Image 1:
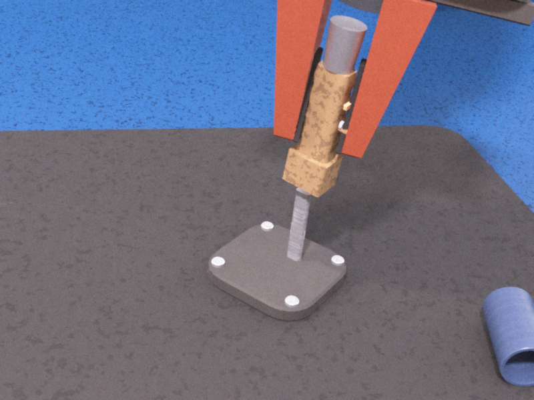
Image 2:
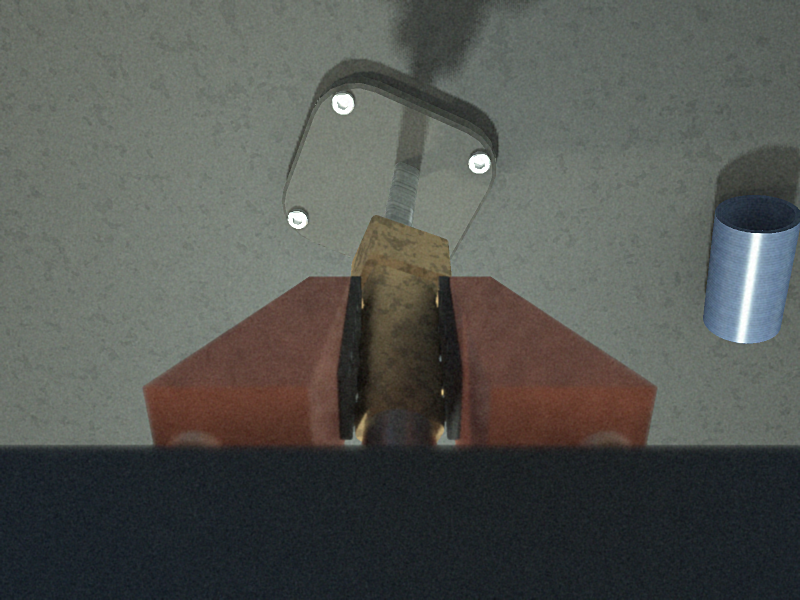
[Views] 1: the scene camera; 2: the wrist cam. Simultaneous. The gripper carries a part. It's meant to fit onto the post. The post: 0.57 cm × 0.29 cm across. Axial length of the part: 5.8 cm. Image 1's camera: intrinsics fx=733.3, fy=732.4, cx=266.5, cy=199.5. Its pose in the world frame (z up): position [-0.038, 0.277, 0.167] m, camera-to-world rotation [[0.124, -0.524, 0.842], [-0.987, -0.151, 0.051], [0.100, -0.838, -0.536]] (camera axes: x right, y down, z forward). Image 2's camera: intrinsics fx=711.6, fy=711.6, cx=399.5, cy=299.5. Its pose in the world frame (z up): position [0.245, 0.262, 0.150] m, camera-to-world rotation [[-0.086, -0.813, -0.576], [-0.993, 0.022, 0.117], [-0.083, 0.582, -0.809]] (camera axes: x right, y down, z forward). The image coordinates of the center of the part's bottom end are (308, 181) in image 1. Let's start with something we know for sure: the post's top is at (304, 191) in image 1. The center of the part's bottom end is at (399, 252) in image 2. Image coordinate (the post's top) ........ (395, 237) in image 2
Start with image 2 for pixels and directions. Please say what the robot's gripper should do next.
Tilt the part's back end 5 degrees to the left, pivoting on its leading end. Shift the part 1.2 mm to the left. Then slide it straight on.
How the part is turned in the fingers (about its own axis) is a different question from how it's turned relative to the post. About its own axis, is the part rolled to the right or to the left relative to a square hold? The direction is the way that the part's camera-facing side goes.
Right
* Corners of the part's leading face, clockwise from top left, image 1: (281, 179), (300, 166), (335, 184), (317, 198)
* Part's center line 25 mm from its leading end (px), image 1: (324, 118)
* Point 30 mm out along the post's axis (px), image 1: (315, 112)
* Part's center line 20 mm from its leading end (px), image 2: (399, 322)
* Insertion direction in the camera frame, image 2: [0.08, -0.58, 0.81]
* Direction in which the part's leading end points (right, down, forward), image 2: [0.00, -0.62, 0.79]
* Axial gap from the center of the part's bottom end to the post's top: 4.3 mm
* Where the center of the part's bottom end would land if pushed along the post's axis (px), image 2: (401, 239)
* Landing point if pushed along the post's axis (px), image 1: (307, 192)
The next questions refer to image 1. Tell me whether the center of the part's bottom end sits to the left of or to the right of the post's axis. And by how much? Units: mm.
1.1 mm right
